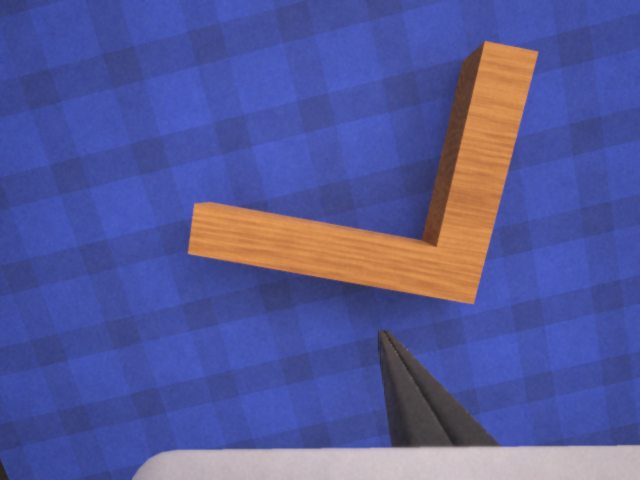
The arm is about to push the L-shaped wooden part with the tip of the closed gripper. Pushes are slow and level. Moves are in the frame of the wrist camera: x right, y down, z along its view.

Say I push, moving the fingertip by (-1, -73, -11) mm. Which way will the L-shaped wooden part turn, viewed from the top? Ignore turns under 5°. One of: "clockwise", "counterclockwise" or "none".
none

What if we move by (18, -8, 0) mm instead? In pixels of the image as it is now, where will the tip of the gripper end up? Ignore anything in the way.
(419, 322)

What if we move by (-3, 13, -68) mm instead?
(413, 445)

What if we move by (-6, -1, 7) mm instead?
(368, 331)
